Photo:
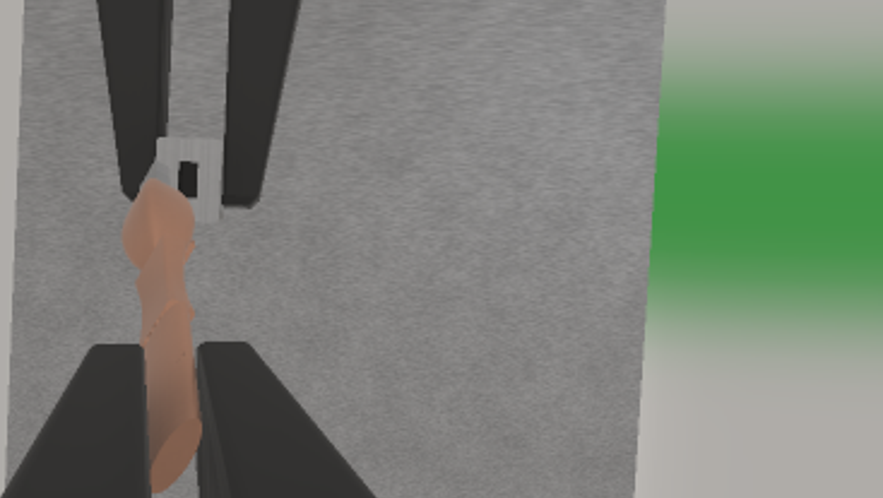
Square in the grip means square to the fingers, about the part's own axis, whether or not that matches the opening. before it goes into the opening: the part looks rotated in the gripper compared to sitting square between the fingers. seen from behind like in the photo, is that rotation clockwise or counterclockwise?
clockwise
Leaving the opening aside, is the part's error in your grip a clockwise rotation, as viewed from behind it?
Yes
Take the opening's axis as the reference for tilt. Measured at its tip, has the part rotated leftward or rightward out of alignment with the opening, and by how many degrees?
Leftward, 5°
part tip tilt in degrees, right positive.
-5
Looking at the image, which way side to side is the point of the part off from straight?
Left
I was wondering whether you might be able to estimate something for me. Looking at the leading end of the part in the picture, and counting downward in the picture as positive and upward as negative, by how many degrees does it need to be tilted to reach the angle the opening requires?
+18°
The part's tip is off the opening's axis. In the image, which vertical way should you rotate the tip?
Down
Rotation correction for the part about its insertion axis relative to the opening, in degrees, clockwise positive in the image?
-27
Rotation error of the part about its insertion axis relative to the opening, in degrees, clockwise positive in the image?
+27
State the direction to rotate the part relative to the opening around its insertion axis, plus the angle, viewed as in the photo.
counterclockwise, 27°
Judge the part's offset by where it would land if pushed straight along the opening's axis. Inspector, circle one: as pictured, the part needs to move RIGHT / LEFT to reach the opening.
Right
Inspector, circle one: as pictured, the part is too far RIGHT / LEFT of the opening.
Left
